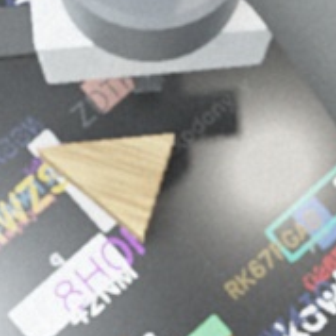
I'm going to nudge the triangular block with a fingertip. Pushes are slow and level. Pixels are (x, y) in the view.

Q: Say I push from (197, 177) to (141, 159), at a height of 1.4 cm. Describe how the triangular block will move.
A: It slides, and turns counterclockwise by about 25° (seen from above).

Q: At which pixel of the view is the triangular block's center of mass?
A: (117, 178)

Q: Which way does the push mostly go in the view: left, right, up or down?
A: left
